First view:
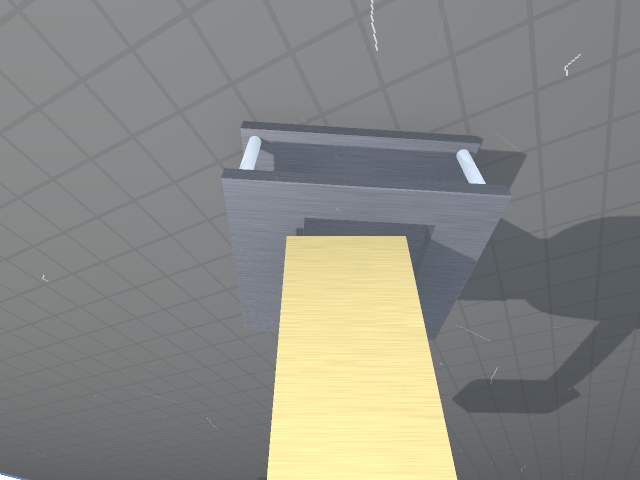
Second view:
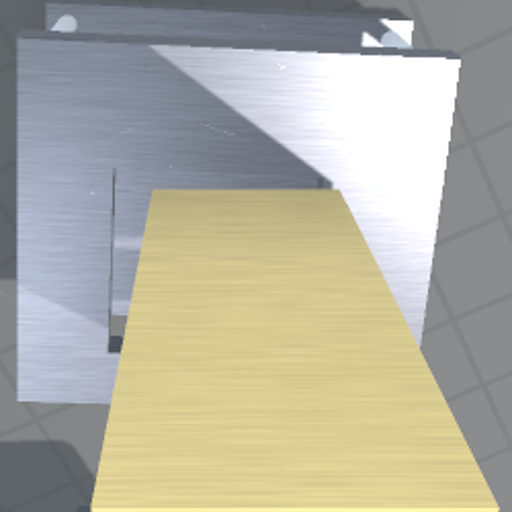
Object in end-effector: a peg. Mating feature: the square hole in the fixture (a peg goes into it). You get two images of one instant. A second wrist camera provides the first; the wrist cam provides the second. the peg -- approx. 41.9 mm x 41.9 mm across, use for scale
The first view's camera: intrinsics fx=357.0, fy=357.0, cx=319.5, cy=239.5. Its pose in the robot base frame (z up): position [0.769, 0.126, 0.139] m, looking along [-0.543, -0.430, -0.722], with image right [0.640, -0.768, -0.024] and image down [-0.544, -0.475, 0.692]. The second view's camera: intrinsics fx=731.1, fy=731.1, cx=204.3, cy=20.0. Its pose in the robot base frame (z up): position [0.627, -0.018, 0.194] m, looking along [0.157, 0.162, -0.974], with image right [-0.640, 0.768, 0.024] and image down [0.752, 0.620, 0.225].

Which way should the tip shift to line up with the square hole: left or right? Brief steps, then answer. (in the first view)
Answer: Tip at (343, 268), square hole at (361, 265)
Gap along the axis ≈ 2.4 mm
Pushed straight in, it lands at (343, 264)
Its miss has a component of 17.8 px left
Scale that way ≈ 2.49 px/mm
Offset = 17.8 / 2.49 = 7.1 mm
Answer: right
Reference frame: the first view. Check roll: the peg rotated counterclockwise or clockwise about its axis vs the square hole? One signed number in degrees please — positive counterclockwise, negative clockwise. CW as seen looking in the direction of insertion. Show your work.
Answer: Across its tip, its midline runs from (293, 268) to (392, 268)
Matched to the square hole, that would run from (293, 267) to (392, 270)
So it's rolled about 3° counterclockwise
Answer: 3
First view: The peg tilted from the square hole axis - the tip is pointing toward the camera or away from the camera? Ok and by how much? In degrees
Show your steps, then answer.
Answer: If it were straight, the peg would be seen about 48° from end-on
It's seen about 54° from end-on
Its rear end leans 54 - 48 = 6° away from the camera, so its tip points toward the camera
Answer: toward, 6°
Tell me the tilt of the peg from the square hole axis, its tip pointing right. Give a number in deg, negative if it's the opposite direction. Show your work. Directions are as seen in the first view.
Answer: Tip at (343, 268)
50 mm back along its center line: (350, 400)
If it were straight, that would be at (347, 395)
The difference has a component of 2.5 px right
At about 3.32 px/mm, that's 2.5 / 3.32 = 0.8 mm
Its rear end leans asin(0.8 / 50) = 1° that way, so its tip points left
Answer: -1
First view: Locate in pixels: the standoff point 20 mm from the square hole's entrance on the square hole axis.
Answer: (364, 306)
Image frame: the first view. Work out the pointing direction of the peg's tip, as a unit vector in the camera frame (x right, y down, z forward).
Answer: [0.00, -0.75, 0.66]
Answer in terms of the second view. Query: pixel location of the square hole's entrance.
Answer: (213, 267)
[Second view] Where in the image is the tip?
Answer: (245, 275)
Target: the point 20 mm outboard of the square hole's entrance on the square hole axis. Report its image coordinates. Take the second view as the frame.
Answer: (216, 321)
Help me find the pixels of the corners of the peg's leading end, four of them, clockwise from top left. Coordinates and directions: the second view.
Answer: (158, 192), (333, 192), (329, 355), (159, 355)
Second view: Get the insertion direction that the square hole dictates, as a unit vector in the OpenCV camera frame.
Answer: [-0.02, -0.22, 0.97]
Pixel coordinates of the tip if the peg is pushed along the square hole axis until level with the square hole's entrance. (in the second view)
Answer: (244, 269)
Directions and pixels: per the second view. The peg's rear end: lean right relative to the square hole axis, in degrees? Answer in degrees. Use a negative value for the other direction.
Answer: -1
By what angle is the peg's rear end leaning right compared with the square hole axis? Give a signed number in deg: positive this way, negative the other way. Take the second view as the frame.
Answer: -1
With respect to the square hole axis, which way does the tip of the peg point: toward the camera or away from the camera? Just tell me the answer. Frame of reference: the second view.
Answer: away
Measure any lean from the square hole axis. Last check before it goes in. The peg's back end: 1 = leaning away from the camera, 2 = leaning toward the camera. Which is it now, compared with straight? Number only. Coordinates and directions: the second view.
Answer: 2
